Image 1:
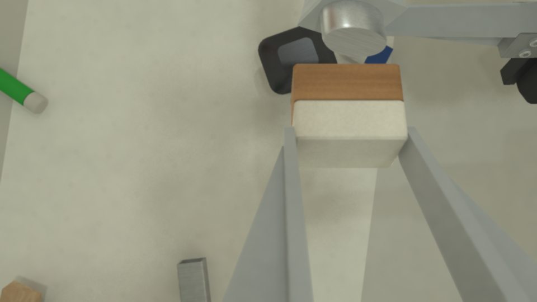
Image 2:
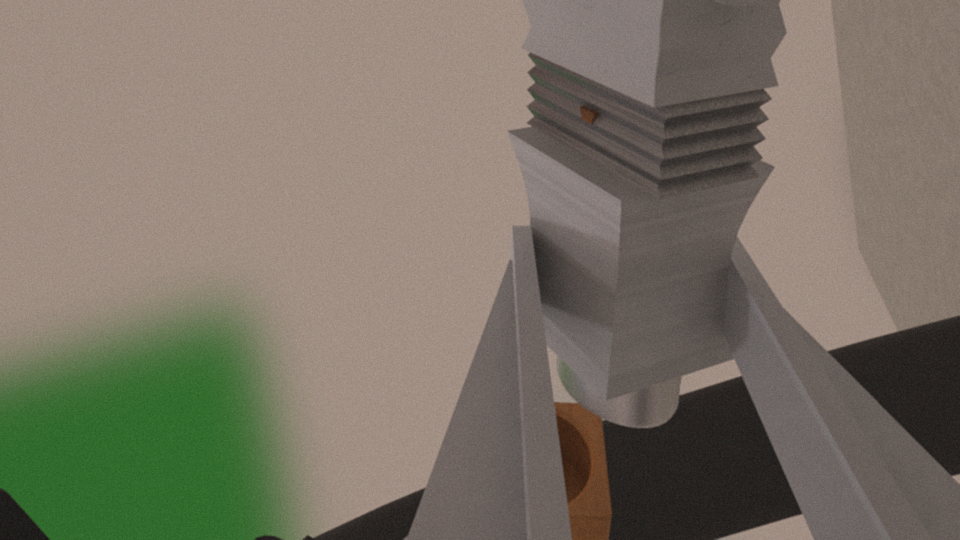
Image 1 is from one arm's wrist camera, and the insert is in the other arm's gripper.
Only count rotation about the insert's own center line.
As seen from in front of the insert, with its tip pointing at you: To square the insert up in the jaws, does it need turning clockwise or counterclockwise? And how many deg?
Counterclockwise, 27 degrees
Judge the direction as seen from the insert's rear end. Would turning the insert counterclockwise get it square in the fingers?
No
